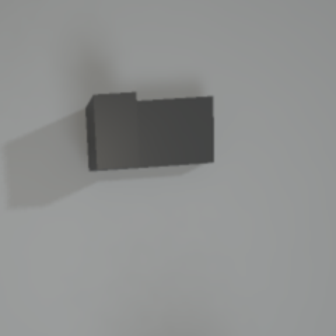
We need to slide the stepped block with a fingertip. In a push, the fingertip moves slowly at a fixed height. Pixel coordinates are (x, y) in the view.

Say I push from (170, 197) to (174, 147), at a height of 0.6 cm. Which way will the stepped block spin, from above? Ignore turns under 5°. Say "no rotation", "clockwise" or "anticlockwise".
anticlockwise
